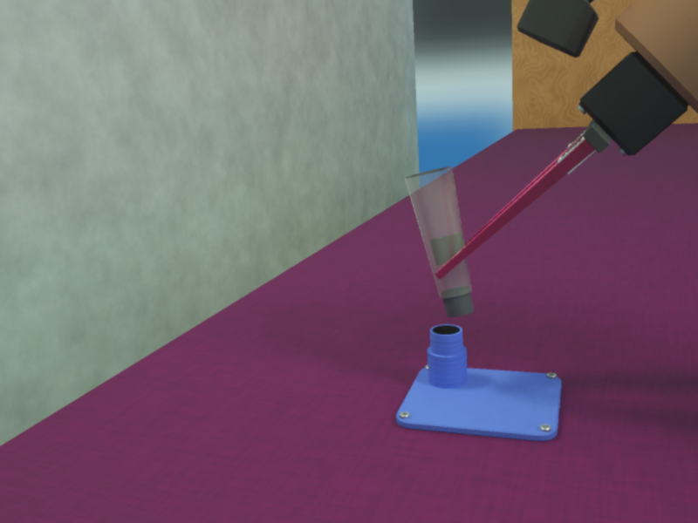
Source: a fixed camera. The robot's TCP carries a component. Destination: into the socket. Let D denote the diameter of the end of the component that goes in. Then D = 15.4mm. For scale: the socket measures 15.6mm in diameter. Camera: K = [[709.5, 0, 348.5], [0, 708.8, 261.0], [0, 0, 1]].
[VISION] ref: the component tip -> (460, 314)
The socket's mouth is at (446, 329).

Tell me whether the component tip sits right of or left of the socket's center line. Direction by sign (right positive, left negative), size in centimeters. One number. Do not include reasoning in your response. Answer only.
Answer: 0.82
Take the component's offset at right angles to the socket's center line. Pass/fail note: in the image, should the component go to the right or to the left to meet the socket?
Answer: To the left
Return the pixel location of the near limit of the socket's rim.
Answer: (446, 334)
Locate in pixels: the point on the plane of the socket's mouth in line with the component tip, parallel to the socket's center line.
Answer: (461, 335)
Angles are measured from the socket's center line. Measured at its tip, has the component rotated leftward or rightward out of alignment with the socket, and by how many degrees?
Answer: Rightward, 11°
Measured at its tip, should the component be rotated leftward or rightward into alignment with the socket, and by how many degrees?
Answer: Leftward, 11°
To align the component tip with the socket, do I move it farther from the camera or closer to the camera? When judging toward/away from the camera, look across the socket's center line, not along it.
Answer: Farther
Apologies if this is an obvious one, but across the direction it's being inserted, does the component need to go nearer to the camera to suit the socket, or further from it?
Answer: further
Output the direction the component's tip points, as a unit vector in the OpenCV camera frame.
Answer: [0.23, 0.97, 0.03]
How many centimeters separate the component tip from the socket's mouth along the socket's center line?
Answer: 1.24 cm
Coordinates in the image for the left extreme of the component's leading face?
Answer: (447, 316)
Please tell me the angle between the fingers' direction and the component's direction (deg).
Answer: 61 degrees
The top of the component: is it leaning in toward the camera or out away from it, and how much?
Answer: Out away from the camera, 11 degrees
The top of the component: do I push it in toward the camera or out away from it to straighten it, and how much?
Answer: In toward the camera, 11 degrees
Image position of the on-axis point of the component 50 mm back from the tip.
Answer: (440, 225)
